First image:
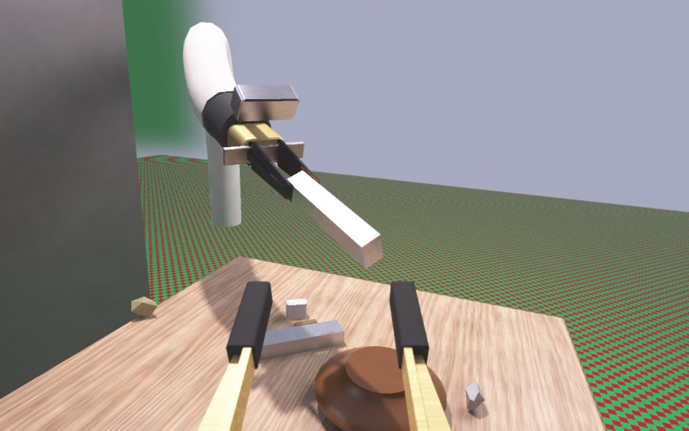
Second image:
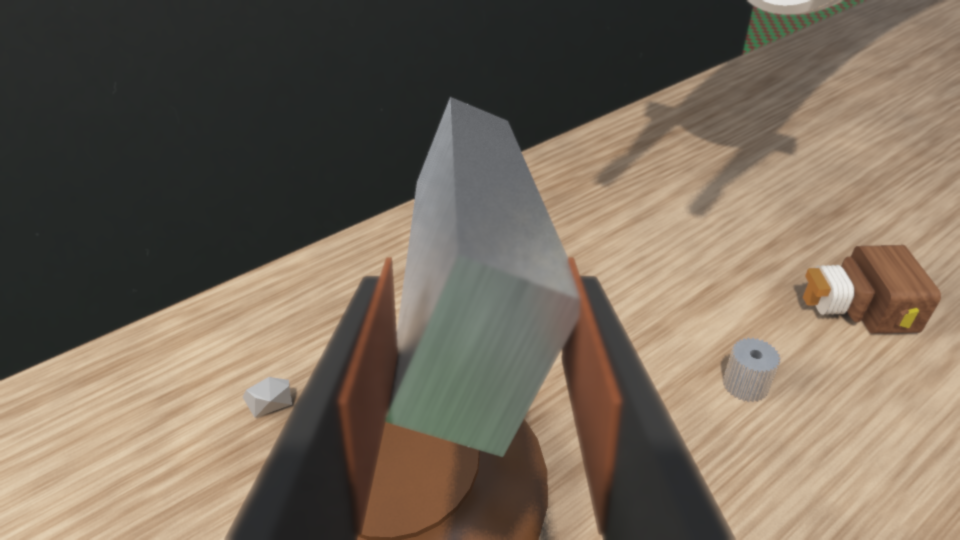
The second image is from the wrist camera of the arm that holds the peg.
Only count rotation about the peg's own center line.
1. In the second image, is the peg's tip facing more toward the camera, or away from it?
Away
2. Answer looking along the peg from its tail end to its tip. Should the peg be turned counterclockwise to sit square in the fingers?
Yes
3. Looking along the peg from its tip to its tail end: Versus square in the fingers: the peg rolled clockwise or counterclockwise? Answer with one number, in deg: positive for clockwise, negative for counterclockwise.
-23
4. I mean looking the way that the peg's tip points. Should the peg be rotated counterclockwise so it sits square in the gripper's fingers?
Yes
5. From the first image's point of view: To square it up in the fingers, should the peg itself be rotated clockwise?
Yes
